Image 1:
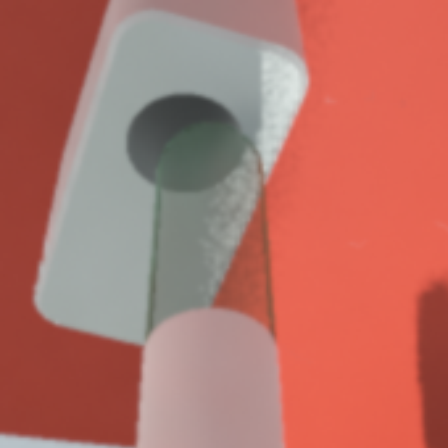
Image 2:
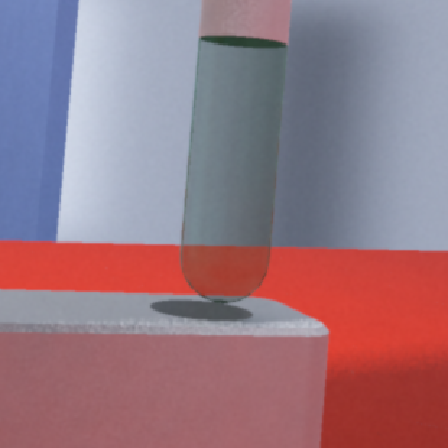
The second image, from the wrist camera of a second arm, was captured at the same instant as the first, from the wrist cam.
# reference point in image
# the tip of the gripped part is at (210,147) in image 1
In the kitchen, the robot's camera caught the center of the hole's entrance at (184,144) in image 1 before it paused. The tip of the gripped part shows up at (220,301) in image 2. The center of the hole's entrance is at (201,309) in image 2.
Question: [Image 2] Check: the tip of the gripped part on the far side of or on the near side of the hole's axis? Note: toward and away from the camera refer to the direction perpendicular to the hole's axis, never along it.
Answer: near side
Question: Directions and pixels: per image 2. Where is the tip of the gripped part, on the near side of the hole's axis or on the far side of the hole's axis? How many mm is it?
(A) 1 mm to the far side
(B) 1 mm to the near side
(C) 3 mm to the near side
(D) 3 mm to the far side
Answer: C
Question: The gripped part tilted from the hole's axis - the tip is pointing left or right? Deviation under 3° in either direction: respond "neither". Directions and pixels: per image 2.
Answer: neither
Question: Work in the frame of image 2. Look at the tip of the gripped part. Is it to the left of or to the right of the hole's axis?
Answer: right
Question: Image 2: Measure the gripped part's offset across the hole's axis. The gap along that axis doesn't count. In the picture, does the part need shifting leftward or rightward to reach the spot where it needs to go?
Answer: It needs shifting leftward.
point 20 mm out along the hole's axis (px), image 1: (182,206)
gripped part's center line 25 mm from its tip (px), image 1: (210,227)
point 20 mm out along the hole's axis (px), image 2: (209,218)
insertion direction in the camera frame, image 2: [-0.09, 1.00, -0.04]
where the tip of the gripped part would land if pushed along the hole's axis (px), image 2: (219,314)
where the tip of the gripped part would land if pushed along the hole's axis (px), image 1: (210,139)
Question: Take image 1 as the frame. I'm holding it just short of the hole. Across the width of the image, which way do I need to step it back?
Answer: To the left.
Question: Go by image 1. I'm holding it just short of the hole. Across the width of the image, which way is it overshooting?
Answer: To the right.
